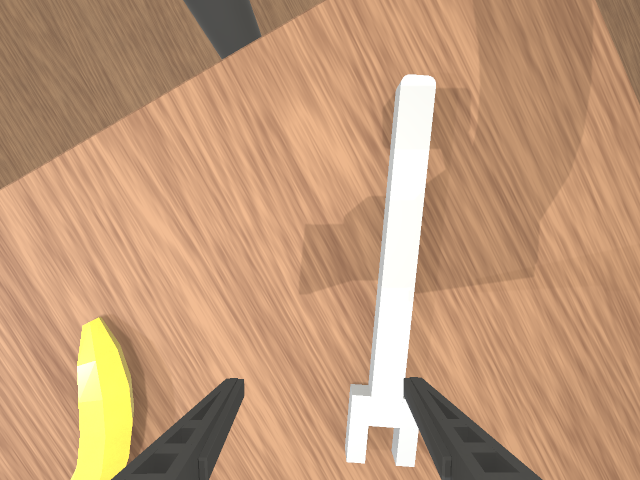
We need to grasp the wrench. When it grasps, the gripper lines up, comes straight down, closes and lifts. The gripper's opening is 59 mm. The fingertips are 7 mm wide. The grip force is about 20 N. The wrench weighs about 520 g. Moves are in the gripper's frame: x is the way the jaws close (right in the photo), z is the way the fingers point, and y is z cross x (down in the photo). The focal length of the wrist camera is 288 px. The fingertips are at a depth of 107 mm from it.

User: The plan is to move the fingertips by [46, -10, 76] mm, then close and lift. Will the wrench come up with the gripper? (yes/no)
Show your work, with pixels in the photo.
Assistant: Open fingertips: [348, 298] and [442, 297]
Their height above the table: 8 mm
Way in: clear.
The fingers overlap it by 4 mm from their tips.
Width at the pads: 20 mm
Once gripped, the pads press on it about 5° from head-on.
Weight: about 520 g
Center of mass: [394, 297], 1 mm horizontally from the middle of where it's gripped
The pads can hold that.
Answer: yes

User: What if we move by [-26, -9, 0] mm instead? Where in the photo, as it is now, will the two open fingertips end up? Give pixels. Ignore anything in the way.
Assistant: [173, 364] and [332, 363]

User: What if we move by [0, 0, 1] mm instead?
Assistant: [245, 385] and [402, 384]

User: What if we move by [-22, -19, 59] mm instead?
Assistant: [233, 294] and [336, 293]

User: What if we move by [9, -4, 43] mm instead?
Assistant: [283, 330] and [397, 329]
